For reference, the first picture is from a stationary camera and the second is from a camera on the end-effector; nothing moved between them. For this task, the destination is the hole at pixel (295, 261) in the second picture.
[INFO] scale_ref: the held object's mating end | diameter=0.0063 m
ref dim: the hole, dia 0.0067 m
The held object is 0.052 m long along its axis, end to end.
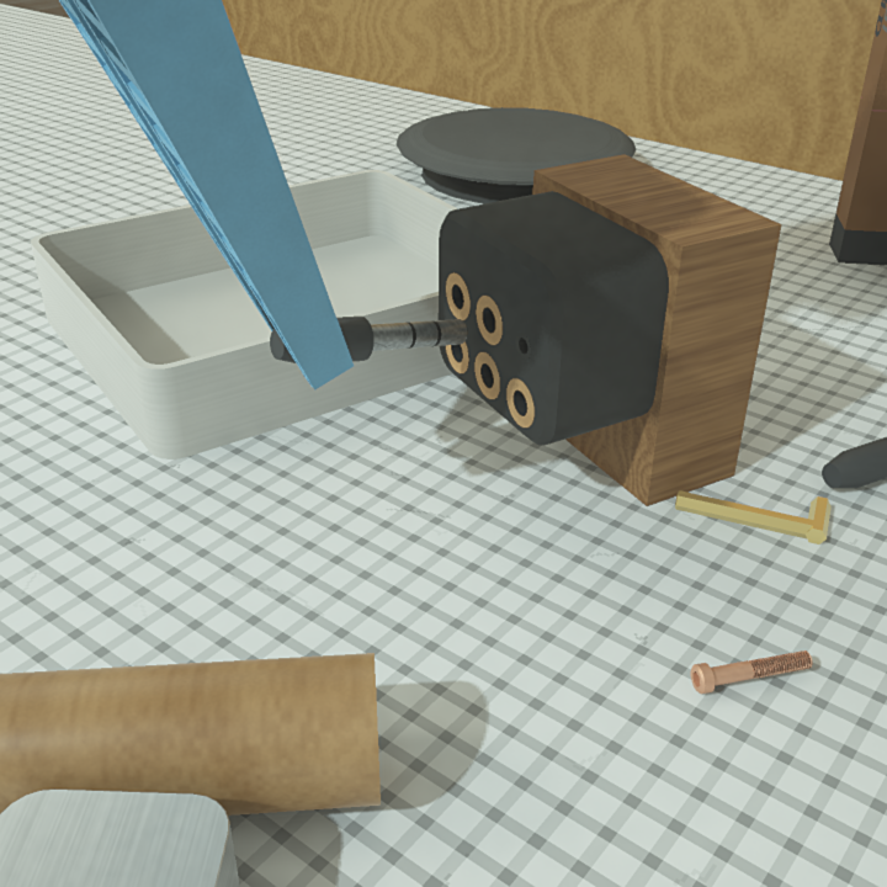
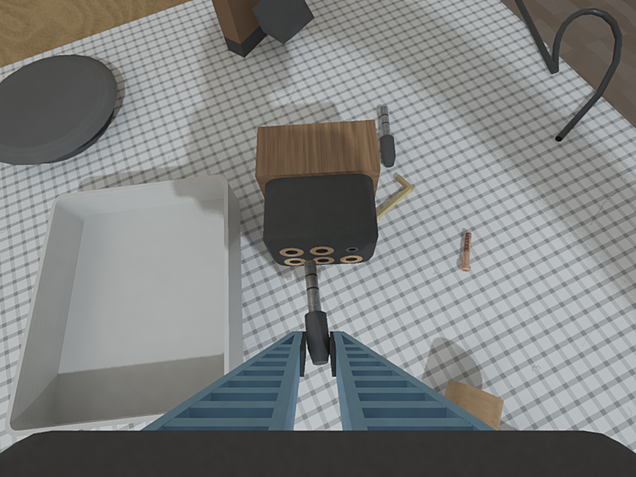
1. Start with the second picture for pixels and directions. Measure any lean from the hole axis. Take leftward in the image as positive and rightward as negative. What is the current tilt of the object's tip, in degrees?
4°

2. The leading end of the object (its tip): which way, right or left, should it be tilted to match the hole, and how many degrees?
Right, 4°

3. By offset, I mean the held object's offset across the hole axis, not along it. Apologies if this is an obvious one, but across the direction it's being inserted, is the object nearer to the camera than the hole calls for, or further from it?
nearer

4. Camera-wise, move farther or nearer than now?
Farther

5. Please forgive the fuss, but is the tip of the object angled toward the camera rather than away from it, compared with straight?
No

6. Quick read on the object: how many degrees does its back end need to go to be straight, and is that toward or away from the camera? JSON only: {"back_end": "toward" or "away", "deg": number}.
{"back_end": "away", "deg": 12}
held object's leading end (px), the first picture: (462, 331)
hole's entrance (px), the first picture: (457, 350)
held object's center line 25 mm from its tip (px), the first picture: (379, 337)
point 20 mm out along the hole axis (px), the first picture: (389, 367)
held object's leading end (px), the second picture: (309, 261)
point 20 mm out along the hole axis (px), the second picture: (295, 297)
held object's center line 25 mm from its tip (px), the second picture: (314, 305)
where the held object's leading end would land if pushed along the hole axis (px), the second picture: (309, 254)
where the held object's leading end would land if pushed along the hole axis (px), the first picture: (474, 328)
